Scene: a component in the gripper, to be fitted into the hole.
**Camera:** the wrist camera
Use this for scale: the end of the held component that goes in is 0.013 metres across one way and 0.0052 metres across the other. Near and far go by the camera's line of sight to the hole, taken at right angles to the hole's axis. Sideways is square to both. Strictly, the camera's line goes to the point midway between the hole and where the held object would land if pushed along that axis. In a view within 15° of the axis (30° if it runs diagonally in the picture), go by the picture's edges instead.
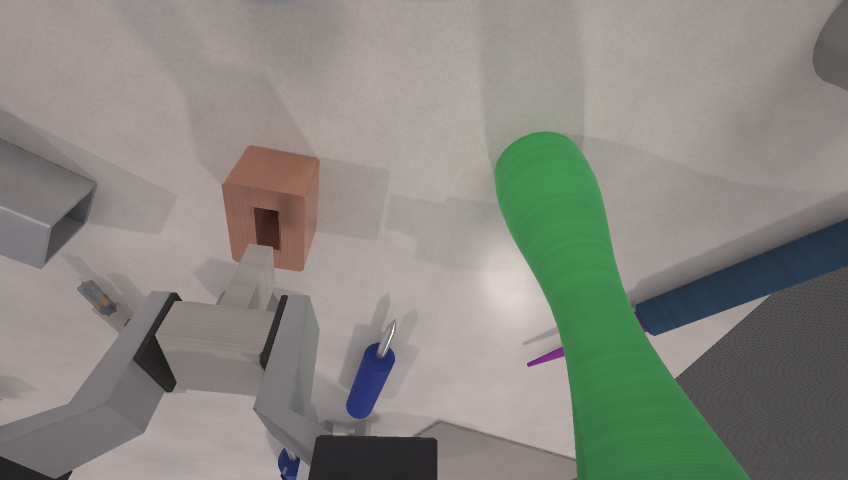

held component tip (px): (263, 263)
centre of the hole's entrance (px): (266, 231)
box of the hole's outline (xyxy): [252, 208, 278, 252]
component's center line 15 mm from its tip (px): (241, 314)
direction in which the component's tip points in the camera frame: [0.00, -0.68, 0.74]

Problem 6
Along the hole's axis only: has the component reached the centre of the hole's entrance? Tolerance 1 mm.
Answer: no
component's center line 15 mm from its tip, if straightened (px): (241, 314)
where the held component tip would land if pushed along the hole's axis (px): (275, 236)

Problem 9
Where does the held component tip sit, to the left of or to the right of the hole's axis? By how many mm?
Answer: 2 mm right

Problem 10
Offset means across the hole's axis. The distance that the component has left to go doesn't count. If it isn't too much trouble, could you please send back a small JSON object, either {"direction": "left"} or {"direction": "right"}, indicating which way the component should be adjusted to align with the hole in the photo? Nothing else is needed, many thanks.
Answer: {"direction": "left"}

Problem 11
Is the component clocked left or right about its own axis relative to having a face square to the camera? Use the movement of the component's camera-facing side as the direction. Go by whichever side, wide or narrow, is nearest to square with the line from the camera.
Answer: left

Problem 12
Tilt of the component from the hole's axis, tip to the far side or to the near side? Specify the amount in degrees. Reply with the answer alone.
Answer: 0°

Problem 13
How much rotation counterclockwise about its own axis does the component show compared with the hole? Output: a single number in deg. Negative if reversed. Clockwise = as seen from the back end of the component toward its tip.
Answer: 1

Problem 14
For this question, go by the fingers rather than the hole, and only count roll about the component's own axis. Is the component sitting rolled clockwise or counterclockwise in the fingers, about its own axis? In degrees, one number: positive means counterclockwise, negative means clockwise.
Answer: -10
